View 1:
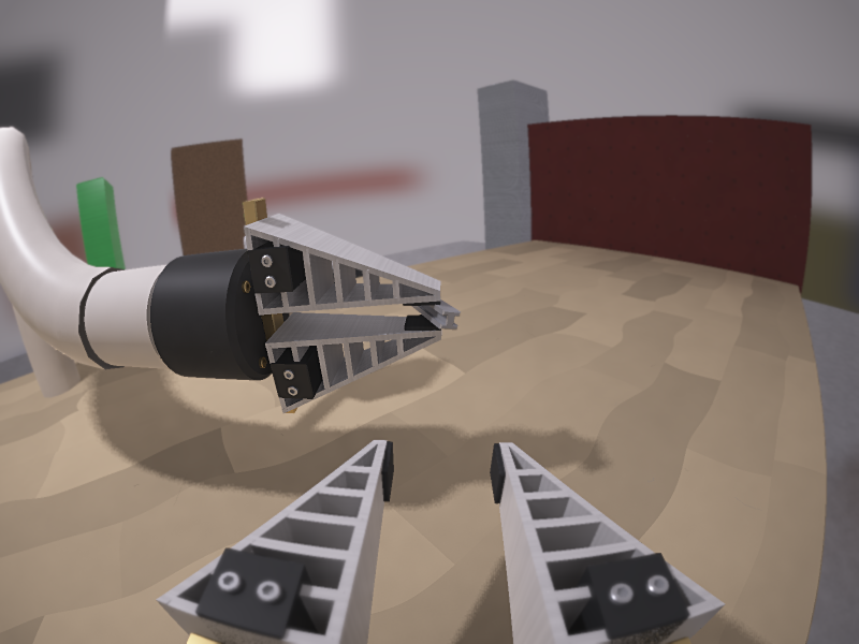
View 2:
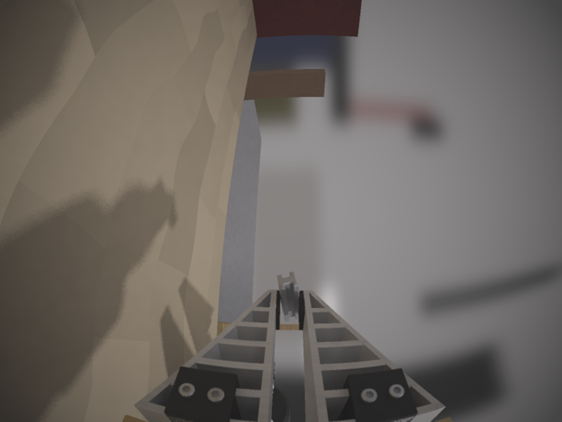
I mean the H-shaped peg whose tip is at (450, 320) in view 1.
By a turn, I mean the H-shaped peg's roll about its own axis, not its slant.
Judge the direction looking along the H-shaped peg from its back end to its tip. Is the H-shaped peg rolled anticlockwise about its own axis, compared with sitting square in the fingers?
yes
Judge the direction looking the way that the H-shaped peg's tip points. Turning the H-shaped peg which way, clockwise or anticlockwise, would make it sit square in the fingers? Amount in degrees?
15° clockwise
